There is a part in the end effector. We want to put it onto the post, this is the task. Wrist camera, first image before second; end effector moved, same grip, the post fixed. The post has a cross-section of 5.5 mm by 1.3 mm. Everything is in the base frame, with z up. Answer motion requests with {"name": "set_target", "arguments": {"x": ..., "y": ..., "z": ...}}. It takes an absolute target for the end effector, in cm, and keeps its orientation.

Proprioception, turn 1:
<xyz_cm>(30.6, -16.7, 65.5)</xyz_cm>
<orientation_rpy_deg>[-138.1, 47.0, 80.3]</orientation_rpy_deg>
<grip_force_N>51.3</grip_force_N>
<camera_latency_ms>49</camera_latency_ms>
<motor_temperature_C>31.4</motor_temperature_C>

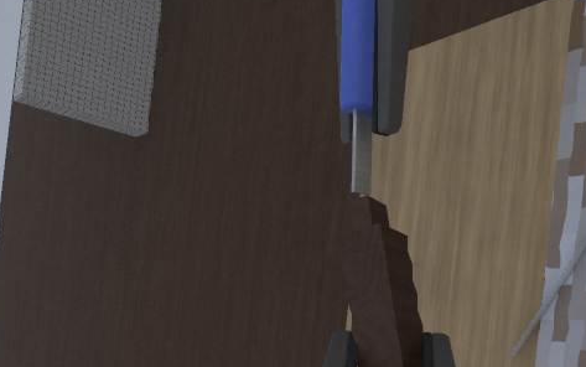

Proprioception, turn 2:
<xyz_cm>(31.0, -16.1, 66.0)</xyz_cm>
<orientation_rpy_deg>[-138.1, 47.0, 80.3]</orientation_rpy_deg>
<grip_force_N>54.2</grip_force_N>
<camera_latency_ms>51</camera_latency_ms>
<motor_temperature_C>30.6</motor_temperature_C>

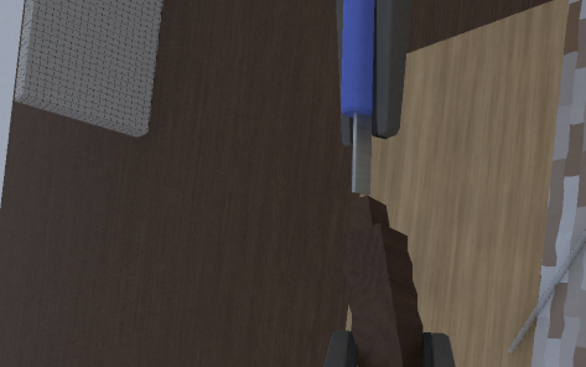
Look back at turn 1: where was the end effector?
(30.6, -16.7, 65.5)
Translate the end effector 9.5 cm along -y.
{"name": "set_target", "arguments": {"x": 31.0, "y": -25.6, "z": 66.0}}
